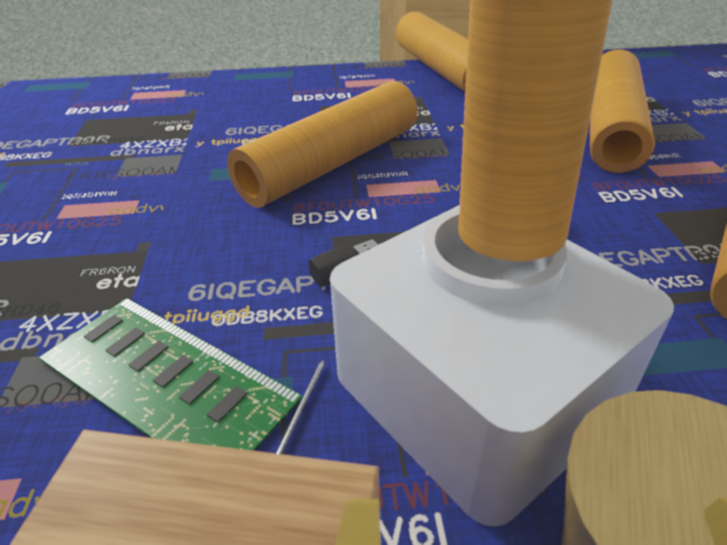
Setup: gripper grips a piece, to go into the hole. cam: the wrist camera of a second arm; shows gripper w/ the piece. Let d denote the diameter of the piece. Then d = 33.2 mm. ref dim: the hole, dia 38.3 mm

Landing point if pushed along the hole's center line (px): (509,244)

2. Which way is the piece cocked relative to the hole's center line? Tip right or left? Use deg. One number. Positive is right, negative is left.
3

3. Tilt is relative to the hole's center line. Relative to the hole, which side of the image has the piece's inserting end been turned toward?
Right
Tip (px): (511,231)
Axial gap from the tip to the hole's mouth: 5.2 mm
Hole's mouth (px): (493,242)

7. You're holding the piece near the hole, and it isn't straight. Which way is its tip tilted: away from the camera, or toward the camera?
toward
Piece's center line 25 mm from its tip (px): (520,157)
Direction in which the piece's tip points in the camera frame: [0.06, 0.81, 0.58]
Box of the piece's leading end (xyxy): [458, 205, 566, 260]
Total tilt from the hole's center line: 4°
